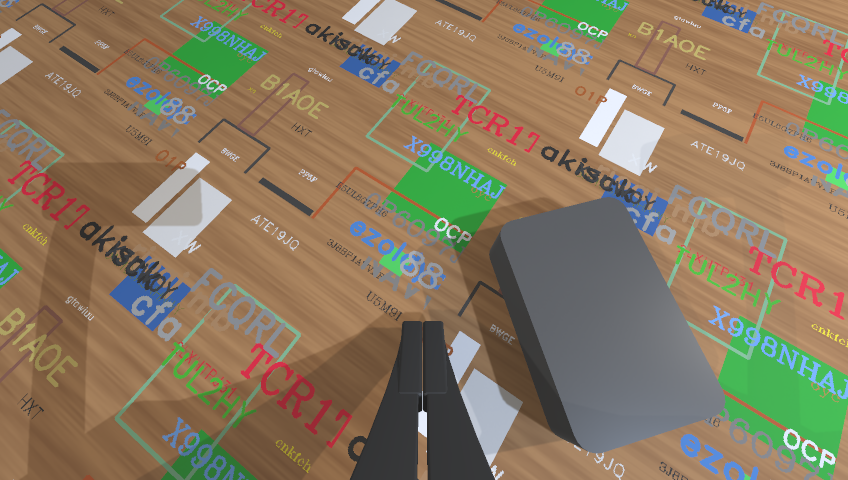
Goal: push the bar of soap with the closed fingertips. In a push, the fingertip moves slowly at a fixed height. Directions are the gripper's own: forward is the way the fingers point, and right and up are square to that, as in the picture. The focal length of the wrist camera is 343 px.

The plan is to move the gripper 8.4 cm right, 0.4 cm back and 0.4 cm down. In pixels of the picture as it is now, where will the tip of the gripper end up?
[632, 343]

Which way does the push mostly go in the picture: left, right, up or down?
right

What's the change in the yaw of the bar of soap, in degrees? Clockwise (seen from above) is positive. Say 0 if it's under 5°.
-39

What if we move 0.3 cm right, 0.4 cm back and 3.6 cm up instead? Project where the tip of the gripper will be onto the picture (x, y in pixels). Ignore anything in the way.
[432, 255]

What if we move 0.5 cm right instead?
[436, 328]

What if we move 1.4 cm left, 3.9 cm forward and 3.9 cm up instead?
[391, 203]
